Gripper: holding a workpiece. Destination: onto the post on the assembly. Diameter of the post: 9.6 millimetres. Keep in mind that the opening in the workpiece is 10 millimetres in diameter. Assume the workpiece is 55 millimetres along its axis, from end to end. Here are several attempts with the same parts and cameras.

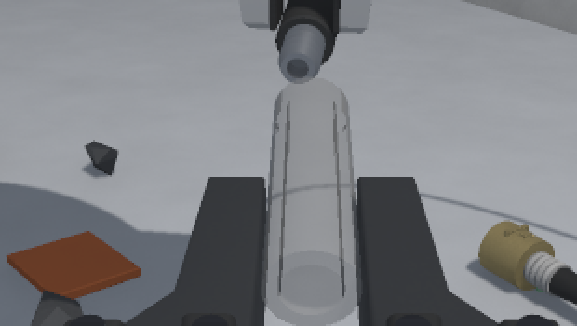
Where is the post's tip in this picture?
[297, 68]
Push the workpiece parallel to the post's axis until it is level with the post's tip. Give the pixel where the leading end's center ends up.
[320, 71]
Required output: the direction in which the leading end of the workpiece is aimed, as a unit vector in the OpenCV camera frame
[0.00, -0.58, 0.81]

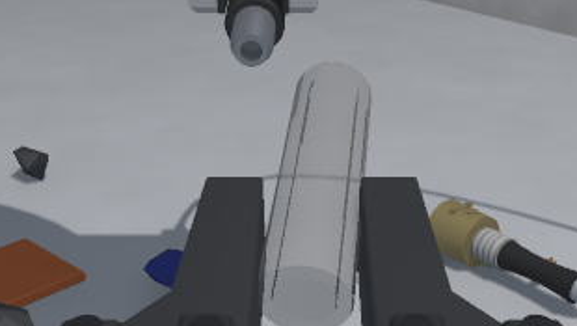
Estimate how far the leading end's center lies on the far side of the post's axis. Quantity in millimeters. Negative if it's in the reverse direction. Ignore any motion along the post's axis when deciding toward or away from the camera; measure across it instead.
0
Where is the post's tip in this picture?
[251, 50]
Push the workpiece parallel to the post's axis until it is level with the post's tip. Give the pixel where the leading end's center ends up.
[331, 56]
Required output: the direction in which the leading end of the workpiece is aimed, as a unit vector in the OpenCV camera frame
[0.10, -0.66, 0.74]

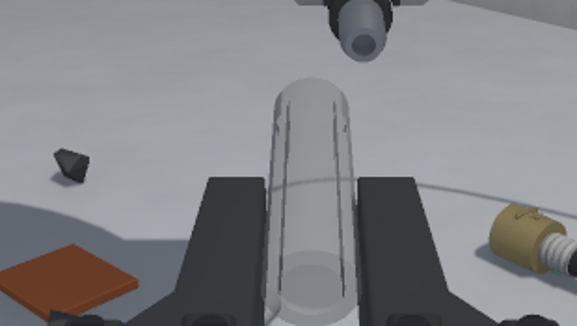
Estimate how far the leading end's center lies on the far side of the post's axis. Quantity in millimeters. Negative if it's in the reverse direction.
11
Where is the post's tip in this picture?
[363, 45]
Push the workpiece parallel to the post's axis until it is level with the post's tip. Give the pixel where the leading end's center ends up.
[311, 96]
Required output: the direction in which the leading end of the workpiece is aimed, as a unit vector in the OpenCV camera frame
[0.00, -0.58, 0.82]

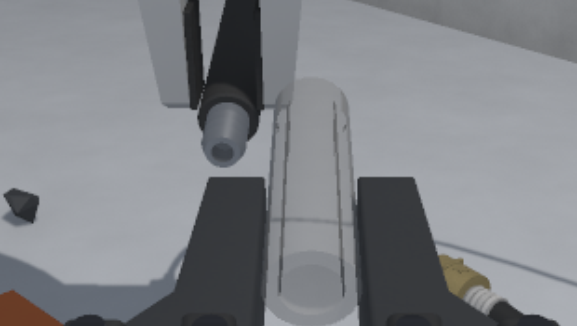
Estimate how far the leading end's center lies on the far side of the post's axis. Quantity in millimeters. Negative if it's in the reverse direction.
-13
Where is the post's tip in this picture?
[222, 152]
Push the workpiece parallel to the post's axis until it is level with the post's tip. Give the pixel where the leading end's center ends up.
[311, 109]
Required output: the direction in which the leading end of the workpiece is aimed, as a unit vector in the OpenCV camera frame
[0.00, -0.58, 0.81]

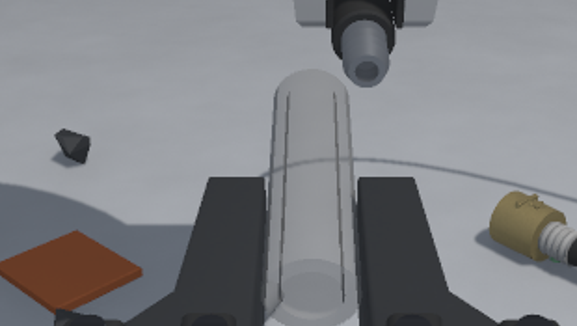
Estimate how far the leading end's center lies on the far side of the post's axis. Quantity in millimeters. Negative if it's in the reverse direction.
4
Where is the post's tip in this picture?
[366, 71]
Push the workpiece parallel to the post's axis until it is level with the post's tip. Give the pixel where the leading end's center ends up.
[311, 92]
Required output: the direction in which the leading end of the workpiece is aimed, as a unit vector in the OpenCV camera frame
[0.00, -0.63, 0.78]

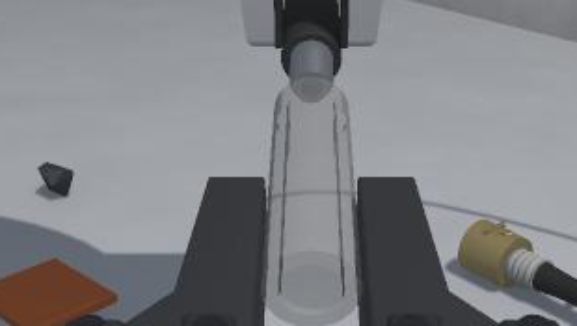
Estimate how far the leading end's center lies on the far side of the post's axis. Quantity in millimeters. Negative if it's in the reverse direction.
0
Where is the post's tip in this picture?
[311, 87]
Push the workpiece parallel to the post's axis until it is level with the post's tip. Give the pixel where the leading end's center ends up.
[311, 87]
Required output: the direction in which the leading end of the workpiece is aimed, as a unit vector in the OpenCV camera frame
[0.00, -0.58, 0.81]

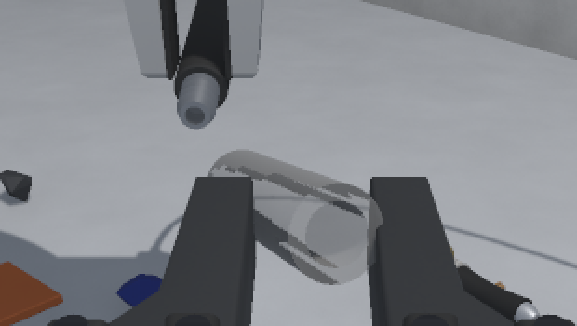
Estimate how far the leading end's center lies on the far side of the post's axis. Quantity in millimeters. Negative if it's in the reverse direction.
-4
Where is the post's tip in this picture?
[194, 115]
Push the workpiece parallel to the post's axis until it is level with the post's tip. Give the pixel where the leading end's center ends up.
[250, 111]
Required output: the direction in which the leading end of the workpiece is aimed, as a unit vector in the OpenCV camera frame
[-0.33, -0.15, 0.93]

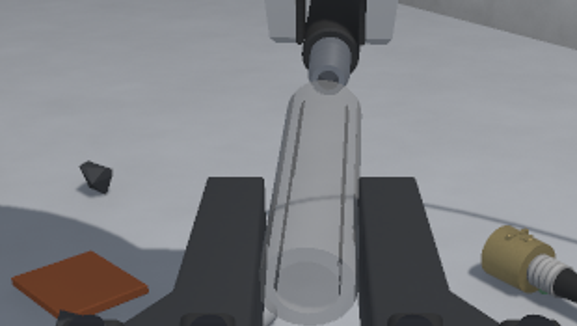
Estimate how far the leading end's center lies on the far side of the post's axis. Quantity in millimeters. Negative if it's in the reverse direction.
-3
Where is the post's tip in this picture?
[328, 80]
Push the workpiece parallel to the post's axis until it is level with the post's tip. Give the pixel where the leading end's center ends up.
[328, 69]
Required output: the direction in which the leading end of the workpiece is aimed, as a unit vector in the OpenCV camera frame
[0.06, -0.56, 0.82]
